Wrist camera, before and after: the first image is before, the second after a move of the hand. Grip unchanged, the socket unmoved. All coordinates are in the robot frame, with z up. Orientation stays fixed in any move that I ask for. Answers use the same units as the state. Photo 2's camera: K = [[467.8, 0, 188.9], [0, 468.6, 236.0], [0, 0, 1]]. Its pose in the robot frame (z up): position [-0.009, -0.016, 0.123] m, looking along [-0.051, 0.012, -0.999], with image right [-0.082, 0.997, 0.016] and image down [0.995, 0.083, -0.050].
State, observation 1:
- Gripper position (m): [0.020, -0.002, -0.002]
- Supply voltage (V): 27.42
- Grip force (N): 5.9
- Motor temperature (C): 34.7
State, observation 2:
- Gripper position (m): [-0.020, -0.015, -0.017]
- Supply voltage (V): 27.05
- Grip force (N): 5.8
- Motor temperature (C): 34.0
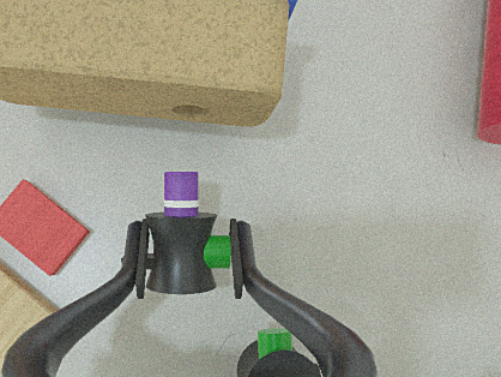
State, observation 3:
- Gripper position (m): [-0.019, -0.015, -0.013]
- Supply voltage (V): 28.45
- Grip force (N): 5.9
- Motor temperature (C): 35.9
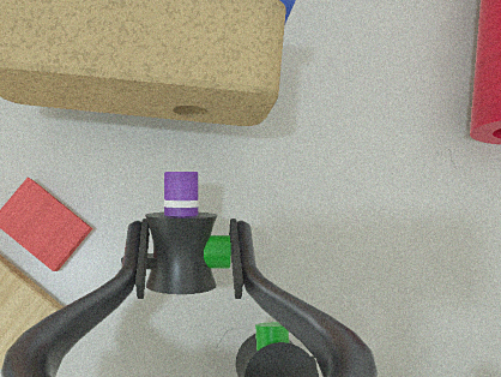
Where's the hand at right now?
[-0.019, -0.015, -0.013]
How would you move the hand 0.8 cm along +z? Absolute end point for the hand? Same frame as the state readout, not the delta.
[-0.019, -0.015, -0.005]
